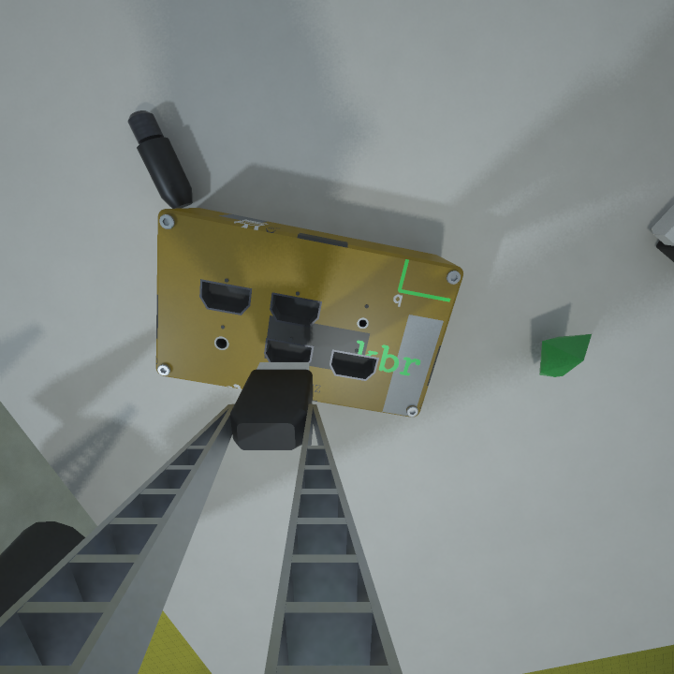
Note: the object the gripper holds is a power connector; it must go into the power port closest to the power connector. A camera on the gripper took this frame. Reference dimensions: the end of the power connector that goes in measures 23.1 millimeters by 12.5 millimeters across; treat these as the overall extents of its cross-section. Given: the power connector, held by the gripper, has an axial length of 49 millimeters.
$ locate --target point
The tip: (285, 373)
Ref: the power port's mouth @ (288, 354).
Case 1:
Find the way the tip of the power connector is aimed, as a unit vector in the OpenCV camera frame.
[0.00, -0.35, 0.94]

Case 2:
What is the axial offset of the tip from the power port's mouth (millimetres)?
22

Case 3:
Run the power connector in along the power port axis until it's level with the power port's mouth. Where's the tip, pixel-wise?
(291, 355)

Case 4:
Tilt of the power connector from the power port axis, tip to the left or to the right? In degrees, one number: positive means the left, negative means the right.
0

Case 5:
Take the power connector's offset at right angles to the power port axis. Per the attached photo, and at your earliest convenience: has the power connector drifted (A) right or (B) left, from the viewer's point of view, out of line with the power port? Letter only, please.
A

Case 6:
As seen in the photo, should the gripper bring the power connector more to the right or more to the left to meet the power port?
It should bring it more to the left.

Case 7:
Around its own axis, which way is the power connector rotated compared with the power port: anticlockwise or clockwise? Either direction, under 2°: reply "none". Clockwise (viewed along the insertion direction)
Anticlockwise

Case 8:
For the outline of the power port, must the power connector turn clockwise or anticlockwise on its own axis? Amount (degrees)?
11° clockwise

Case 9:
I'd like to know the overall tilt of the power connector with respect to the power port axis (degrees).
0
